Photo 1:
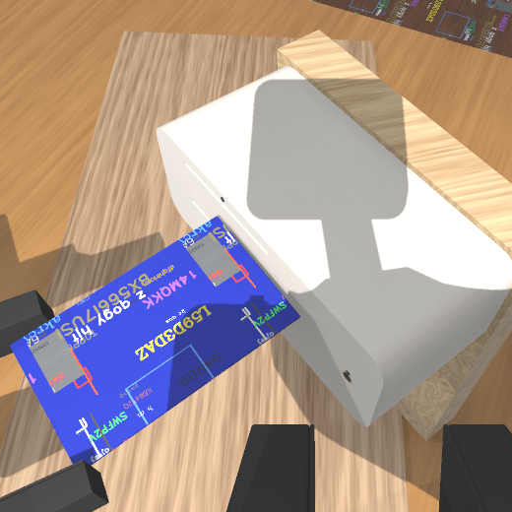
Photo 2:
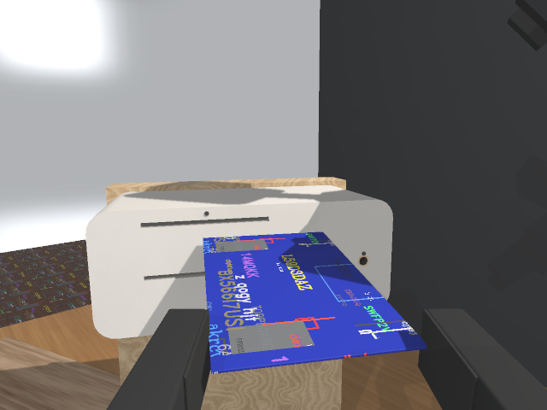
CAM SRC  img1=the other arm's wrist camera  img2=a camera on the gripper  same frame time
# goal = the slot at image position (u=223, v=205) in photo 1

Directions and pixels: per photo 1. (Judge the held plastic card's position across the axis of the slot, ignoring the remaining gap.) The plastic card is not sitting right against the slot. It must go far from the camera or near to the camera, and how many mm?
Far from the camera, by 7.6 mm.

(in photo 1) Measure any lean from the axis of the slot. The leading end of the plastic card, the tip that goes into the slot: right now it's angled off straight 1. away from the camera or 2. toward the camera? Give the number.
2

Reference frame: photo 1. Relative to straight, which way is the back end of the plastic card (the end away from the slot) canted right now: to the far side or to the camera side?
Far side

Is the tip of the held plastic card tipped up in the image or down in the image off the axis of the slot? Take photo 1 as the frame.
up

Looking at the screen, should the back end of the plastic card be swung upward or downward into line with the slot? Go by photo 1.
upward
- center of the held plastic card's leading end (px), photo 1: (256, 263)
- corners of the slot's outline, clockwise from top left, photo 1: (184, 160), (267, 251), (267, 255), (184, 164)
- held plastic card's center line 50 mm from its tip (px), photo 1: (137, 342)
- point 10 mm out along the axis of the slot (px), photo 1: (201, 218)
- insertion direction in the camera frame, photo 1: [0.78, -0.50, 0.37]
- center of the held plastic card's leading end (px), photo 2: (264, 235)
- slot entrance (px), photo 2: (207, 222)
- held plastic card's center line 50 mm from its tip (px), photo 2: (290, 288)
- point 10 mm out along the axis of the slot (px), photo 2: (208, 226)
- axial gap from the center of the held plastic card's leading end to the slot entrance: 3.1 mm
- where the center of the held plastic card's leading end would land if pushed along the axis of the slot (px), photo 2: (263, 234)
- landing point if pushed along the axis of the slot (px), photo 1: (263, 259)
